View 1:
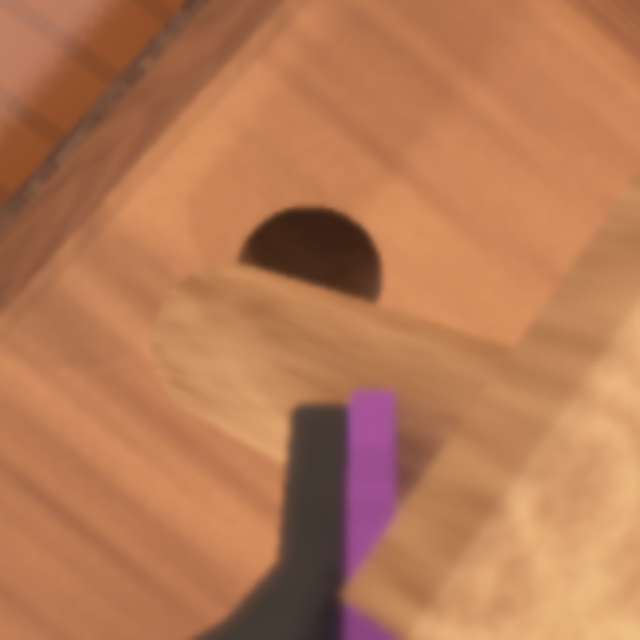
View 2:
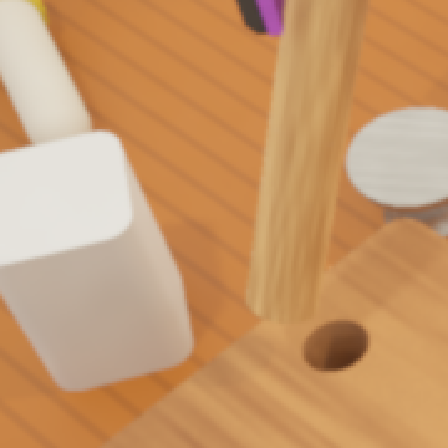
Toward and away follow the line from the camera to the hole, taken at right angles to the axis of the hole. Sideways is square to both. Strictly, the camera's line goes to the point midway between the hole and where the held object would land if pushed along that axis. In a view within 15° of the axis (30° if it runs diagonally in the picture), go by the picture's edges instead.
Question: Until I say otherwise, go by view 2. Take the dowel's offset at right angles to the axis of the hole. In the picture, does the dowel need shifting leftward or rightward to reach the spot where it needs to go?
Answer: It needs shifting rightward.
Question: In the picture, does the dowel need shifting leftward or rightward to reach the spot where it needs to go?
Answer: It needs shifting rightward.
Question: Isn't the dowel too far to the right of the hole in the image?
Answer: No
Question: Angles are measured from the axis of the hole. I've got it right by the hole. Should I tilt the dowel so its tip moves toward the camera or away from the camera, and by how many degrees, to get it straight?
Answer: Tip away from the camera, 4.9°
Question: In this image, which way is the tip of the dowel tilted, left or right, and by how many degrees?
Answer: Left, 24.9 degrees
